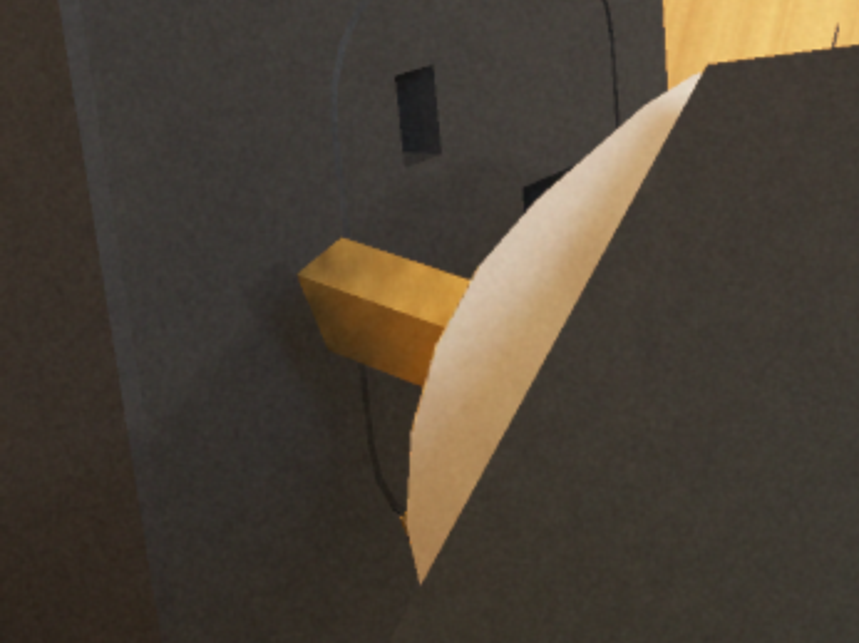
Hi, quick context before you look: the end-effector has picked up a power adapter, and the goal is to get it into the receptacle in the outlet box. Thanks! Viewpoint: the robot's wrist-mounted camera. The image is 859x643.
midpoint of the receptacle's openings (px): [502, 224]
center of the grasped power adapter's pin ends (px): [472, 332]
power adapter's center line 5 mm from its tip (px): [525, 351]
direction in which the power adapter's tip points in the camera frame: [-0.83, -0.24, 0.51]
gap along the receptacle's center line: 9.2 mm
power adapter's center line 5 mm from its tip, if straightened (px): [532, 340]
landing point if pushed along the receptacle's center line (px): [368, 319]
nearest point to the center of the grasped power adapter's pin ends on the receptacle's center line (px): [599, 233]
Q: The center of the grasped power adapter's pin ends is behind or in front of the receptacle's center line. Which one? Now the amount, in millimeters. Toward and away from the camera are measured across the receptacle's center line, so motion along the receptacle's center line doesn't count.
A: in front, 15.8 mm
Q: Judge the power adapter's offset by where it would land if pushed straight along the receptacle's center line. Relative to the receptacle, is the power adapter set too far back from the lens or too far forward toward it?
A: Too far forward toward the lens, 15.8 mm.
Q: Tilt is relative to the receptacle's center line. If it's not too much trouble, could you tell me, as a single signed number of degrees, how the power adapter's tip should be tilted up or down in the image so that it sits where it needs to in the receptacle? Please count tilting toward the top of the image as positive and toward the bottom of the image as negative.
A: -9°
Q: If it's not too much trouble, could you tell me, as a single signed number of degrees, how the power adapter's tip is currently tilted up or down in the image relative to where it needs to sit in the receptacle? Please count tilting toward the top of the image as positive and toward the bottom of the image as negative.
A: +9°
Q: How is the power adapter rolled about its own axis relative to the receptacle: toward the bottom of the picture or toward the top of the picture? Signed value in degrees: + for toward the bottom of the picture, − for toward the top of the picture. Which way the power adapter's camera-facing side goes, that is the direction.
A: 22
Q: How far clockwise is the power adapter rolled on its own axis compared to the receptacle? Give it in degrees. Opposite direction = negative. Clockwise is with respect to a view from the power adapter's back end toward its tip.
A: -22
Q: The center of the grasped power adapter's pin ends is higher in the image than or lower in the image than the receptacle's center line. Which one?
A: lower
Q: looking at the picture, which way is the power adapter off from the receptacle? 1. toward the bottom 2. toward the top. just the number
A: 1
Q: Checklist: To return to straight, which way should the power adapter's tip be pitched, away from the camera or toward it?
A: The tip should be pitched 7° toward the camera.
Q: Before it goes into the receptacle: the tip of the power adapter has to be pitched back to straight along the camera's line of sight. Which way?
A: Toward the lens
